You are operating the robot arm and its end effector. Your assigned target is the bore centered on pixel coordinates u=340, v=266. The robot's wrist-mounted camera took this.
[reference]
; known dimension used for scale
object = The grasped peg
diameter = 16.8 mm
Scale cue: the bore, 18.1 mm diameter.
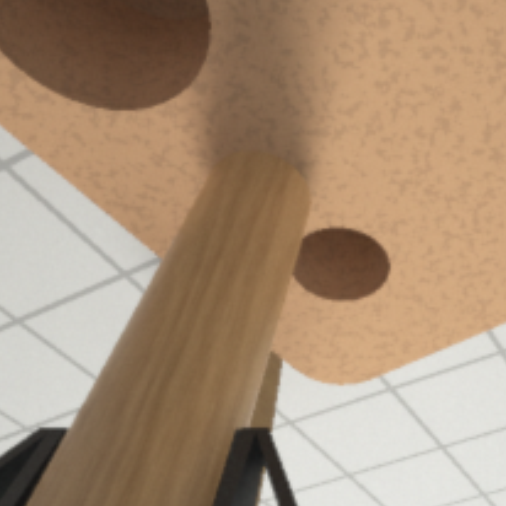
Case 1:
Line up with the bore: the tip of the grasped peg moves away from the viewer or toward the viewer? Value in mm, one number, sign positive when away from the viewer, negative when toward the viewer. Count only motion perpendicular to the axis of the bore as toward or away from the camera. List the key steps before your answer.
Leading end at [259, 197], bore at [340, 266]
Gap along the axis ≈ 1.0 mm
Pushed straight in, it lands at [260, 193]
Its miss has a component of 57.9 px toward the viewer
Scale that way ≈ 4.43 px/mm
Offset = 57.9 / 4.43 = 13.1 mm
Answer: 13.1
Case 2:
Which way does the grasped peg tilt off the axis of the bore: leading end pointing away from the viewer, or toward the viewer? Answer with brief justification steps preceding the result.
Leading end at [259, 197]
50 mm back along its center line: [157, 446]
If it were straight, that would be at [189, 472]
The difference has a component of 19.9 px toward the viewer
At about 5.03 px/mm, that's 19.9 / 5.03 = 4.0 mm
Its rear end leans asin(4.0 / 50) = 5° that way, so its leading end points away from the viewer
Answer: Away
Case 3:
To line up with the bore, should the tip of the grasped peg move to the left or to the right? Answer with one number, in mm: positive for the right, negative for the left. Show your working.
Leading end at [259, 197], bore at [340, 266]
Gap along the axis ≈ 1.0 mm
Pushed straight in, it lands at [260, 193]
Its miss has a component of 90.5 px to the left
Scale that way ≈ 5.91 px/mm
Offset = 90.5 / 5.91 = 15.3 mm
Answer: 15.3
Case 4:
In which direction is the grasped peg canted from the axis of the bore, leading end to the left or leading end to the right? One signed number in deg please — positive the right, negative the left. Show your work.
Leading end at [259, 197]
50 mm back along its center line: [157, 446]
If it were straight, that would be at [189, 472]
The difference has a component of 32.6 px to the left
At about 9.89 px/mm, that's 32.6 / 9.89 = 3.3 mm
Its rear end leans asin(3.3 / 50) = 4° that way, so its leading end points to the right
Answer: 4
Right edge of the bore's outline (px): [389, 274]
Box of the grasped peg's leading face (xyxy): [207, 150, 311, 239]
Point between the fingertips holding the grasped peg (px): [160, 444]
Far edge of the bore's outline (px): [332, 300]
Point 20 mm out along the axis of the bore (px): [332, 350]
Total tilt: 6°
